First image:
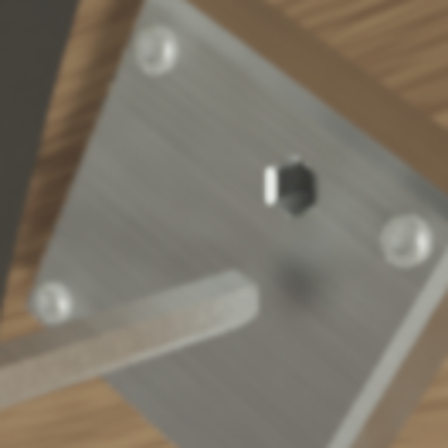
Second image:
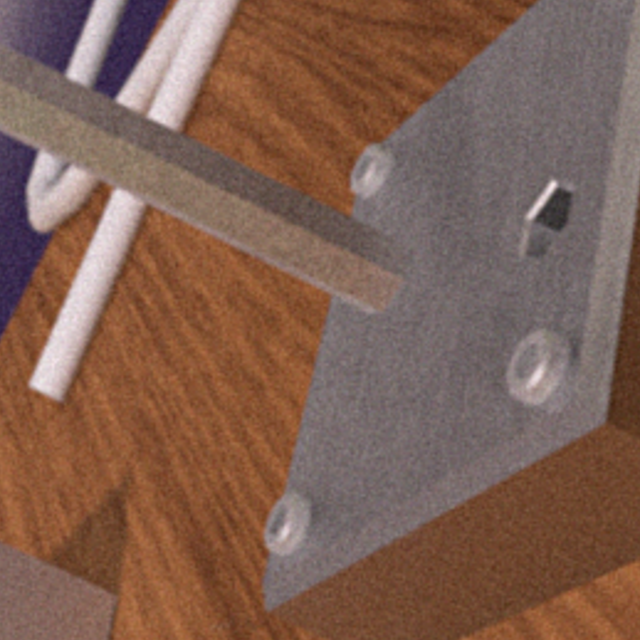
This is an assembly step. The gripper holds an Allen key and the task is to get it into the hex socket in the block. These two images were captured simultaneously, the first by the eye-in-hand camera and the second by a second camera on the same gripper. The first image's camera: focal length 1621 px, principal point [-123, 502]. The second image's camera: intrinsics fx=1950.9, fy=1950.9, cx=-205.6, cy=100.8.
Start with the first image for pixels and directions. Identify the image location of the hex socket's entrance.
[292, 188]
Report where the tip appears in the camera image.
[239, 297]
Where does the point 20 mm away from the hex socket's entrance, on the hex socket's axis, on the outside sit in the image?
[170, 226]
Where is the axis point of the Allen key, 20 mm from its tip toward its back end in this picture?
[112, 339]
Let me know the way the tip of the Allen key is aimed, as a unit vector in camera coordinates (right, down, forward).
[0.77, -0.28, 0.57]
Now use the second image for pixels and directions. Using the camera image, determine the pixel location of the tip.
[393, 282]
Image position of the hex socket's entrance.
[546, 219]
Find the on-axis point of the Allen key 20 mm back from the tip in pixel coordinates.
[158, 165]
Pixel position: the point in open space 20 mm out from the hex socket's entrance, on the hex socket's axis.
[297, 102]
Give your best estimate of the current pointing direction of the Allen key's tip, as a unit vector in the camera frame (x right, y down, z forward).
[0.90, 0.44, 0.01]
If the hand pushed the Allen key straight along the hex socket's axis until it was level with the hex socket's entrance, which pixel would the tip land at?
[458, 312]
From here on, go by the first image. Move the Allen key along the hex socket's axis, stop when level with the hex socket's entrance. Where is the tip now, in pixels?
[270, 285]
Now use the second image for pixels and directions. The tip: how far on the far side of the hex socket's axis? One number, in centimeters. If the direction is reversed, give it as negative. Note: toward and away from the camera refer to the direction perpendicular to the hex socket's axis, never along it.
0.70
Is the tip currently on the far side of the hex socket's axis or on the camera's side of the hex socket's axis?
far side
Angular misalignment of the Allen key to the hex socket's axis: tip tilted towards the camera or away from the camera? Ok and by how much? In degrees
1° towards
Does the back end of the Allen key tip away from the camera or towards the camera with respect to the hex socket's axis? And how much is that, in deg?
1° away
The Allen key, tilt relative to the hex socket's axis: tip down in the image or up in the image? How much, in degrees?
1° down
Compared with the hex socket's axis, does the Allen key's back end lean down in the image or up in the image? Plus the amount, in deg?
1° up
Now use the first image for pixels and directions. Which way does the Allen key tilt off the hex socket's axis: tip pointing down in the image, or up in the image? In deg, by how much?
1° down
